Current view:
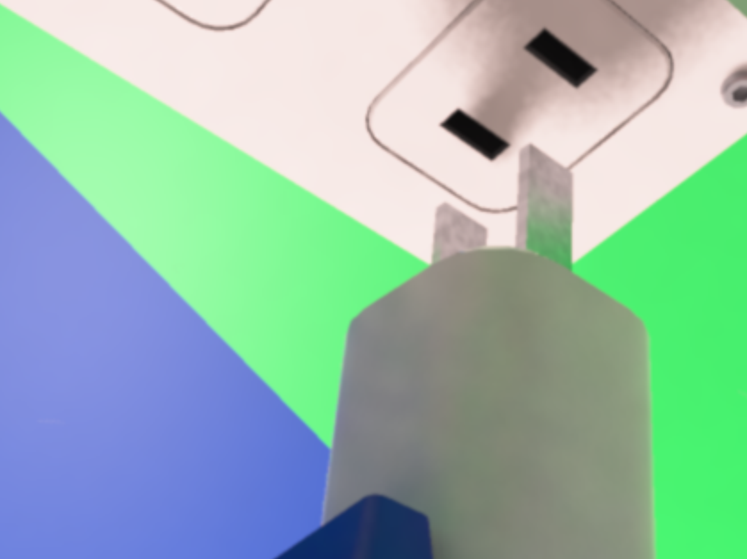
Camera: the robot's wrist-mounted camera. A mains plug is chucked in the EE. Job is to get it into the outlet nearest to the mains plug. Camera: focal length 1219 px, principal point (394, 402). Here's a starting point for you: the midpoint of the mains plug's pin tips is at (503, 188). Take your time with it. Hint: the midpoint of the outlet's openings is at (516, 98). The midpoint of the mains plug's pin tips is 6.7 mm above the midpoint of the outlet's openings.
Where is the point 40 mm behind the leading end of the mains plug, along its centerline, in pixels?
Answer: (485, 531)
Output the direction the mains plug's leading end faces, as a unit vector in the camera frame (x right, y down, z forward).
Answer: [0.09, -0.85, 0.52]
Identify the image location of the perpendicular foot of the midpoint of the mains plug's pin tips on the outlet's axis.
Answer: (521, 139)
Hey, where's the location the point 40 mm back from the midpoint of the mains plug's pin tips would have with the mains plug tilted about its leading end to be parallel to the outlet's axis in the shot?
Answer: (533, 503)
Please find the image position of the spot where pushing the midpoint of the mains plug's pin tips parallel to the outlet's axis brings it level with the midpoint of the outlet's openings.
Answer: (499, 147)
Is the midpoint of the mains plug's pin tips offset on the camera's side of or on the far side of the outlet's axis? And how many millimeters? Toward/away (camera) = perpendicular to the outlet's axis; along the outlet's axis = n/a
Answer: far side, 6 mm
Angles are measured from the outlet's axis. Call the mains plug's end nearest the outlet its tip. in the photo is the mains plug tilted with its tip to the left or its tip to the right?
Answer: right
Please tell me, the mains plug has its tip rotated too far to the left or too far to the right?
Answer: Too far to the right.
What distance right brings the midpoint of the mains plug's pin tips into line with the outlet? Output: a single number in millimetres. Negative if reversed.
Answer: 2
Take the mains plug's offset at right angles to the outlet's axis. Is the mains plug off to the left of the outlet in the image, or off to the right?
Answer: It's off to the left.
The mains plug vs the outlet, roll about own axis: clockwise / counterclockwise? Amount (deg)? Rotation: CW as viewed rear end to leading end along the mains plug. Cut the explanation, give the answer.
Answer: 0.0 deg
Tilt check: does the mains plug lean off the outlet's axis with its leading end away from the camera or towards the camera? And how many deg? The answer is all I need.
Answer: towards, 6.4 deg
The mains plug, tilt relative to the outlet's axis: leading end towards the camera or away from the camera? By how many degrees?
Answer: towards, 6.4 deg
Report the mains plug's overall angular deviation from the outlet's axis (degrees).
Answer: 9.1 deg
